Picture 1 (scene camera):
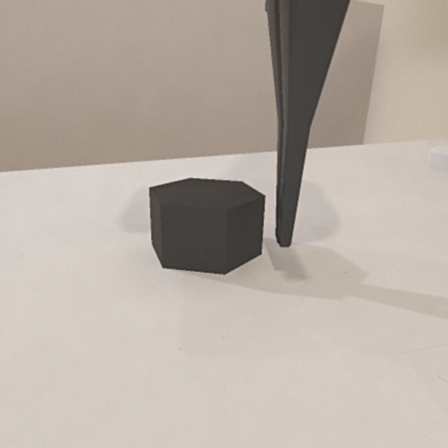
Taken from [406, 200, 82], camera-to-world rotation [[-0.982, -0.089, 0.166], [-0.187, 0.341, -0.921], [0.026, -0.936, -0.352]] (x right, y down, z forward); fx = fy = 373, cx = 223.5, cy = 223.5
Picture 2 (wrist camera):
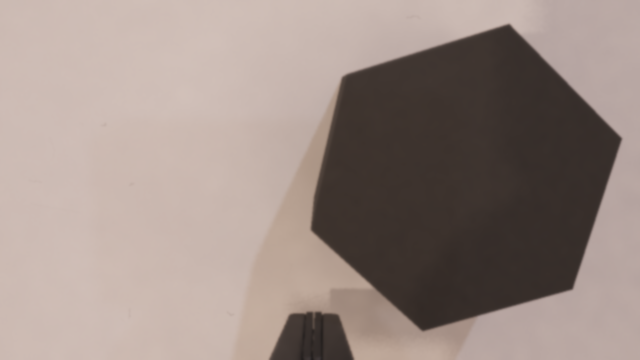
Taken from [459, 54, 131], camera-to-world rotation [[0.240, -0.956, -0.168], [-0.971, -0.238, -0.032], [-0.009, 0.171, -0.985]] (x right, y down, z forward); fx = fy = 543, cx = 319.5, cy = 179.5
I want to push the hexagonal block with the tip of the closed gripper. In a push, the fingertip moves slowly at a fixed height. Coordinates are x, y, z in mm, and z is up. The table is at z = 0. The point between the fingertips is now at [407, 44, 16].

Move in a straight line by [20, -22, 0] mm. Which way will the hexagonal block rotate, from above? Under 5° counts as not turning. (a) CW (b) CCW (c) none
b

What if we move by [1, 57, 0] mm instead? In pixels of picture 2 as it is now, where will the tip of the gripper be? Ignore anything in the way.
[67, 257]
